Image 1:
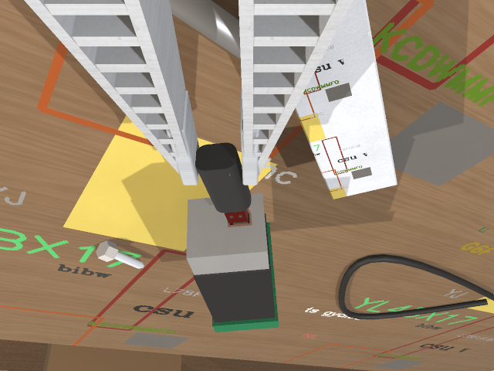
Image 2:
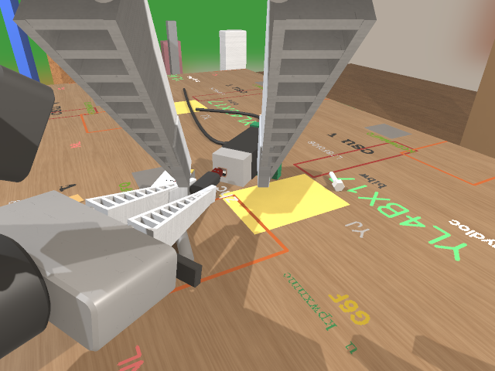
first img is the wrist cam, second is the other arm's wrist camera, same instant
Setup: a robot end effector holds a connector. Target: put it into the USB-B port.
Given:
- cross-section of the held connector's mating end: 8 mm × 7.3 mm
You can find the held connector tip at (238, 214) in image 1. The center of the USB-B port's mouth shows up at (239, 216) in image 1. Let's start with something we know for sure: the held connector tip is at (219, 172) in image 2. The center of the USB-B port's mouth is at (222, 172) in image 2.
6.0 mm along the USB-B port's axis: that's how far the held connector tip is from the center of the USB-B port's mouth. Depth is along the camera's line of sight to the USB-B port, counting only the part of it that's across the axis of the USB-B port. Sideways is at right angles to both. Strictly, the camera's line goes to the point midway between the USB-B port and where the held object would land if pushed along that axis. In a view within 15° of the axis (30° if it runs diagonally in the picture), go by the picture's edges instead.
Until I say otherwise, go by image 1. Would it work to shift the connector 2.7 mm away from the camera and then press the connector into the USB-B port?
Not yet. Tilt the connector's rear end 5° right, pivoting on its tip. Roll it 3° counterclockwise, as seen from its rear end. Then make that move, and slide it straight in.
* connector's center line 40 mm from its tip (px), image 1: (217, 161)
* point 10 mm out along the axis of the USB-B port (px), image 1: (237, 204)
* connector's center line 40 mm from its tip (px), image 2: (198, 190)
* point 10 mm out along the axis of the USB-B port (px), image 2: (217, 176)
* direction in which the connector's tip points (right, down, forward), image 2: [0.36, -0.41, 0.84]
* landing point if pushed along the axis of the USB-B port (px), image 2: (222, 169)
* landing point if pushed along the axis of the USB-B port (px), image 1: (240, 221)

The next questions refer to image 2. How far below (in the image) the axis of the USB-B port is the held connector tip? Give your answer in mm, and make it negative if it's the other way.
-2.1
